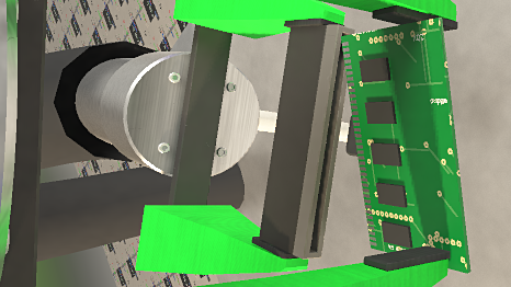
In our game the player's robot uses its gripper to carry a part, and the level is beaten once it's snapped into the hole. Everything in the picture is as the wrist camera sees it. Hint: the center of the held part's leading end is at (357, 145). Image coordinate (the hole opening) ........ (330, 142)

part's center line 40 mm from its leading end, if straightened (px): (436, 160)
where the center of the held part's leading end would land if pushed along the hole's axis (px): (348, 143)
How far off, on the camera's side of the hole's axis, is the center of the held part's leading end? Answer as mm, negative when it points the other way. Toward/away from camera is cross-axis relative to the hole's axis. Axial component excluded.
-7.8
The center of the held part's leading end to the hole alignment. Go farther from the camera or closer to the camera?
closer
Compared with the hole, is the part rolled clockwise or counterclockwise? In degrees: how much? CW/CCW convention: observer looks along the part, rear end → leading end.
counterclockwise, 16 degrees
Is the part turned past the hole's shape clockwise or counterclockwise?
counterclockwise
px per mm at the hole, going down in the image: 2.8
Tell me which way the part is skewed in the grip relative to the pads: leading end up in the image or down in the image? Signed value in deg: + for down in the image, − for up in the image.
0
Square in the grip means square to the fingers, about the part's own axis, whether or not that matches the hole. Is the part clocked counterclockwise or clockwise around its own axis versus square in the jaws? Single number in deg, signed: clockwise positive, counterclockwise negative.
-12
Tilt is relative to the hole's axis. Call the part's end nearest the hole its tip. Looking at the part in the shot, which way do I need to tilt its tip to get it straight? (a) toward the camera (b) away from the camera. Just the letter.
a
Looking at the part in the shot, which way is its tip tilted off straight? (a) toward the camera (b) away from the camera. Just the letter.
b
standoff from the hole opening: 5.4 mm
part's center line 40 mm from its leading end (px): (435, 148)
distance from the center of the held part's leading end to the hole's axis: 7.9 mm
